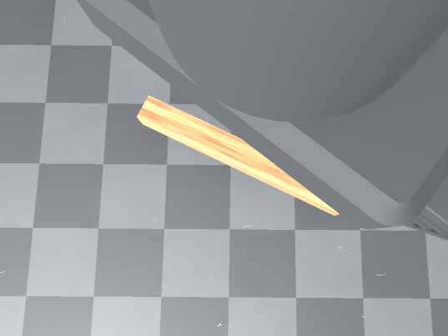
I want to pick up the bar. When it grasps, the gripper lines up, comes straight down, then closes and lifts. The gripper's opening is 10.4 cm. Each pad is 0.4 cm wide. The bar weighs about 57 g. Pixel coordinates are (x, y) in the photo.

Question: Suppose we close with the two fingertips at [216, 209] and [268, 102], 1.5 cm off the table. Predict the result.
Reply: It's held firmly, and lifts cleanly.
